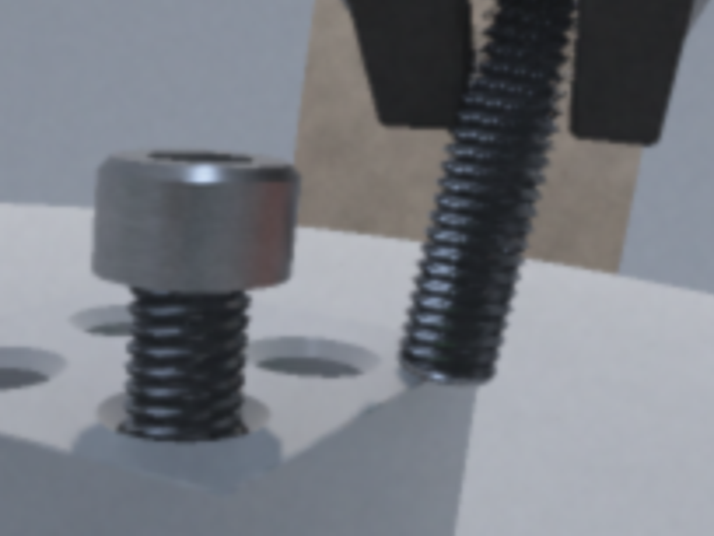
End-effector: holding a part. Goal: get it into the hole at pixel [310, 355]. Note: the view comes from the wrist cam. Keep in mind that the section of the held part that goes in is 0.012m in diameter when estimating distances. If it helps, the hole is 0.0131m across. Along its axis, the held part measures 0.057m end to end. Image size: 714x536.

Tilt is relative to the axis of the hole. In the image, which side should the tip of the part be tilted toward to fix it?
Right
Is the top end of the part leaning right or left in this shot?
Right.
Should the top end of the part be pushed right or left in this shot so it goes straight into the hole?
Left.
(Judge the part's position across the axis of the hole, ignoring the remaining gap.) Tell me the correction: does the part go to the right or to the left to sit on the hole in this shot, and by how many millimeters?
To the left, 16 millimeters
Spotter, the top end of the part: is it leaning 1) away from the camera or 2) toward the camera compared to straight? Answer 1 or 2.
2
